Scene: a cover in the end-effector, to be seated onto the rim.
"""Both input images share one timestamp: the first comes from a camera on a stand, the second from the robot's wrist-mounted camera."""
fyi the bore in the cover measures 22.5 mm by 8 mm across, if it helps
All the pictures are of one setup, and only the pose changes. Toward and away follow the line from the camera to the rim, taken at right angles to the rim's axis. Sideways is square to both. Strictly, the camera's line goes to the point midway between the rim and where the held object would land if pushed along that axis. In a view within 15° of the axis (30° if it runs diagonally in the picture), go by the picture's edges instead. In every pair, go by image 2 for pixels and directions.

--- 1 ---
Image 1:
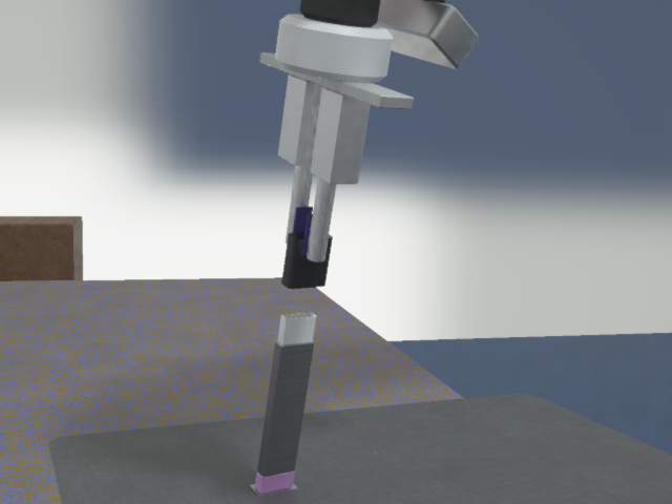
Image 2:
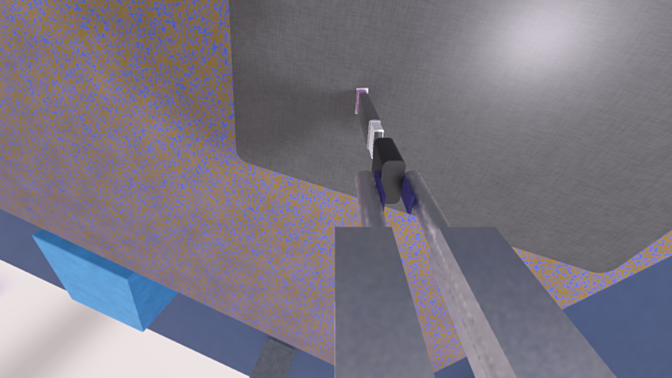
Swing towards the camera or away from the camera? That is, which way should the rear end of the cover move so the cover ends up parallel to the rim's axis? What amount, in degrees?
0°
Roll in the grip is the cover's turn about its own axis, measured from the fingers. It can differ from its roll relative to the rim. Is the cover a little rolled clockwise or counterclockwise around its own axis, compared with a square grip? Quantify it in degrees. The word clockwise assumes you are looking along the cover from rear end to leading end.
0°
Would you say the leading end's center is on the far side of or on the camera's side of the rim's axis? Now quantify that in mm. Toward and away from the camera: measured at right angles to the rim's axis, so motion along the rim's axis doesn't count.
0 mm
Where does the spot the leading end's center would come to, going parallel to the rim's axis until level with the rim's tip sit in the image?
(377,144)

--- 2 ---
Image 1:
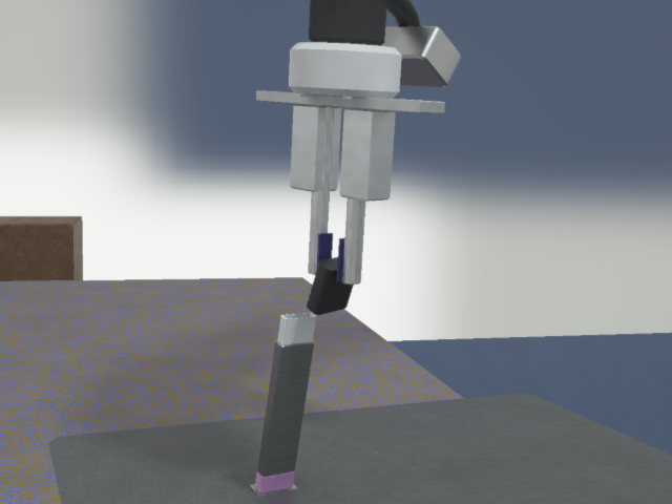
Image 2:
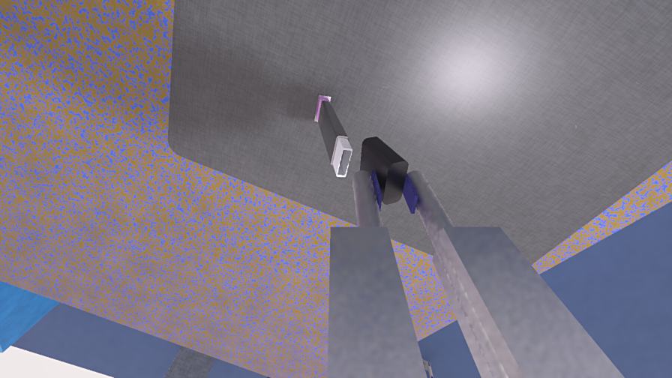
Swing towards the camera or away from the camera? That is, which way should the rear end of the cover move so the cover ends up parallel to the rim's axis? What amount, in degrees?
Towards, 6°
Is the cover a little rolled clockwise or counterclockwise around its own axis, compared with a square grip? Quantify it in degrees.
Clockwise, 1°
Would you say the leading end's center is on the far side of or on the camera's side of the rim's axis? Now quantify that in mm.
Camera's side, 2 mm
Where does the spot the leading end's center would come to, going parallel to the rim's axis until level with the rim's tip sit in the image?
(365,150)

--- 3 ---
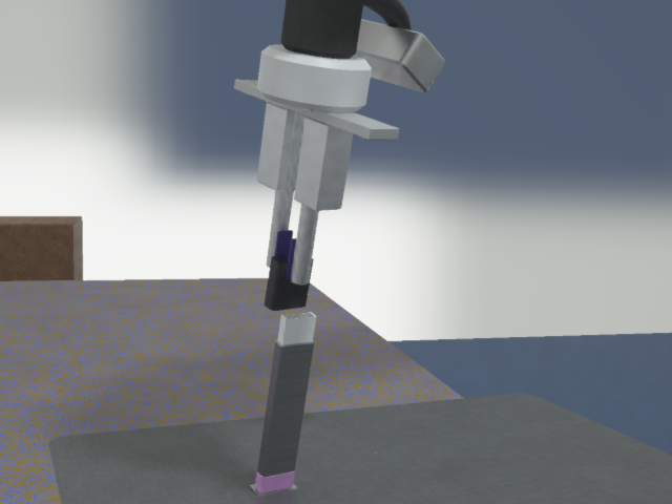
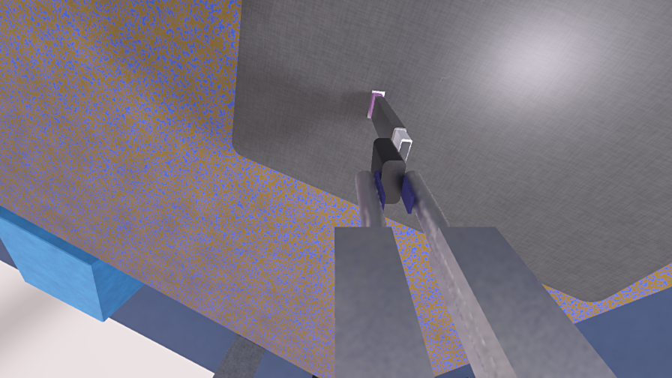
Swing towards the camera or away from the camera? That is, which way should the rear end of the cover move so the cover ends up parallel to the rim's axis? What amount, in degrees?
0°
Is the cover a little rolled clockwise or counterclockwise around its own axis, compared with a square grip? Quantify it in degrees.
0°
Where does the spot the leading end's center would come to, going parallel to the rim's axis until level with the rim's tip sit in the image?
(380,156)

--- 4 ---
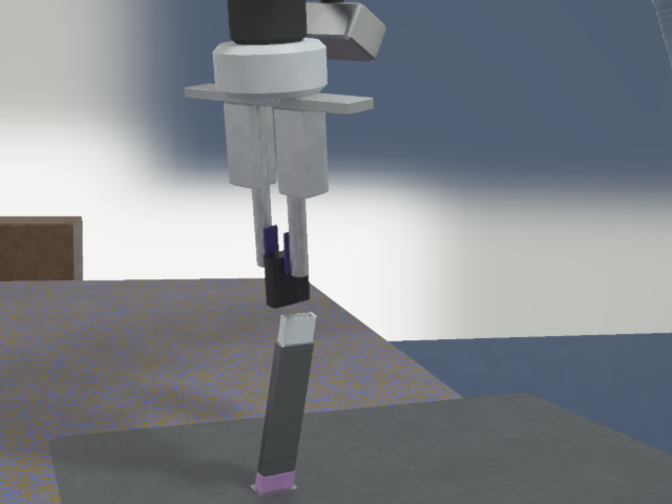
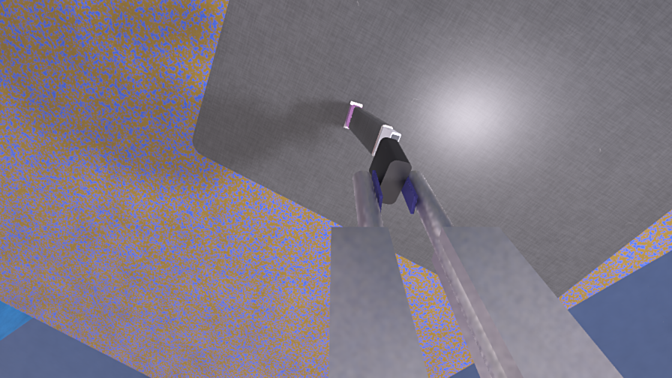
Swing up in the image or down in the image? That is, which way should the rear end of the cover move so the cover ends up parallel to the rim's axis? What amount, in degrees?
Up, 7°
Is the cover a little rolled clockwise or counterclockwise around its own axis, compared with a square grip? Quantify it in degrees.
Clockwise, 15°
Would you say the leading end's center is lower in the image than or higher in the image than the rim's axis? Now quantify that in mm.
Lower, 3 mm
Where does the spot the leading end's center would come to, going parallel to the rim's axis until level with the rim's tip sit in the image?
(379,153)

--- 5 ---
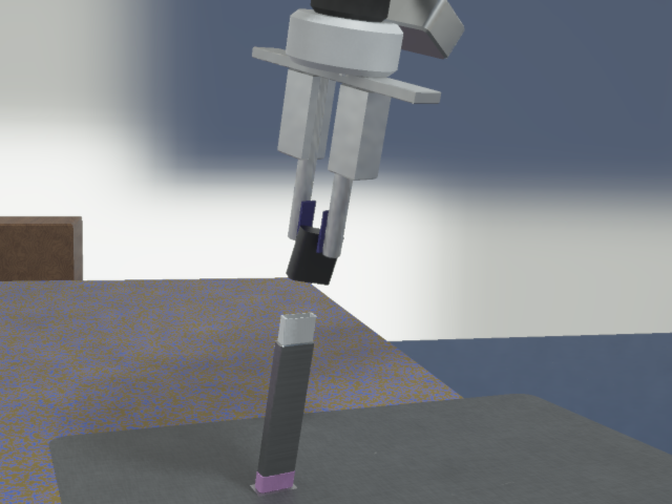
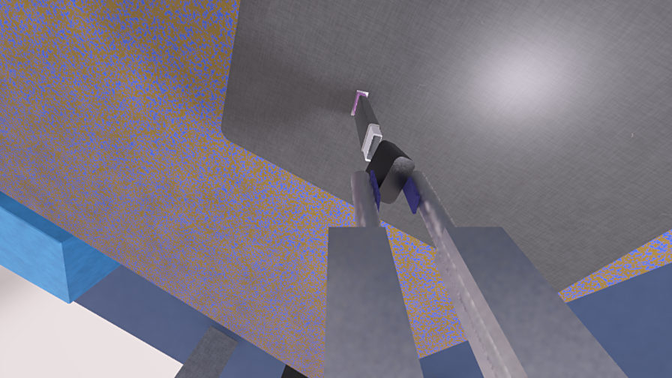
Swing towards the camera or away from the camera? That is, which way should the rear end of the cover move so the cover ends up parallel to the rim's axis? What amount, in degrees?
Away, 4°
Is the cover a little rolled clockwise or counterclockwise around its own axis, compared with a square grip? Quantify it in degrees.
Clockwise, 23°
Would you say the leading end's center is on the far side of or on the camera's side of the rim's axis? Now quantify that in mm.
Camera's side, 1 mm
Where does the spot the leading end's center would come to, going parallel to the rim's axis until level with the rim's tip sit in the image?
(374,145)

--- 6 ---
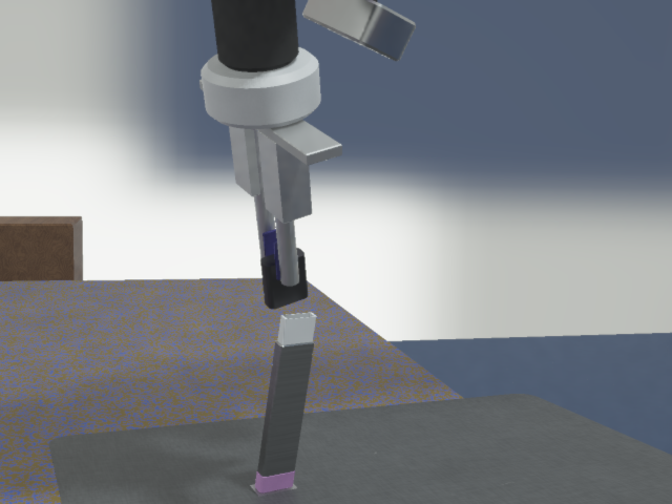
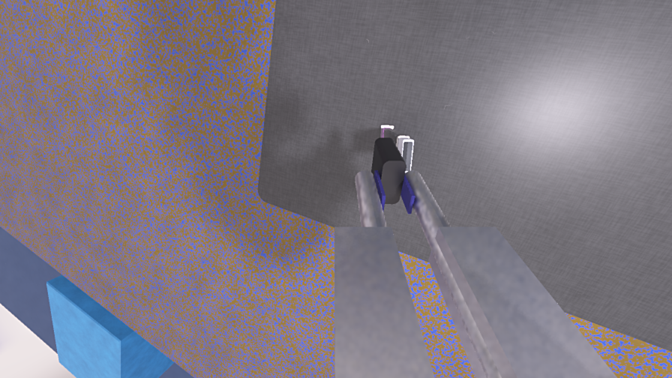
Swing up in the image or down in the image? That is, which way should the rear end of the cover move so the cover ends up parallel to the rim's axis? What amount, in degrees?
Up, 17°
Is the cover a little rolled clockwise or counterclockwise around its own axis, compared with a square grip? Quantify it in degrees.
Clockwise, 1°
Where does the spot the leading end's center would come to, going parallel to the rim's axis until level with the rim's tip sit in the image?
(381,156)
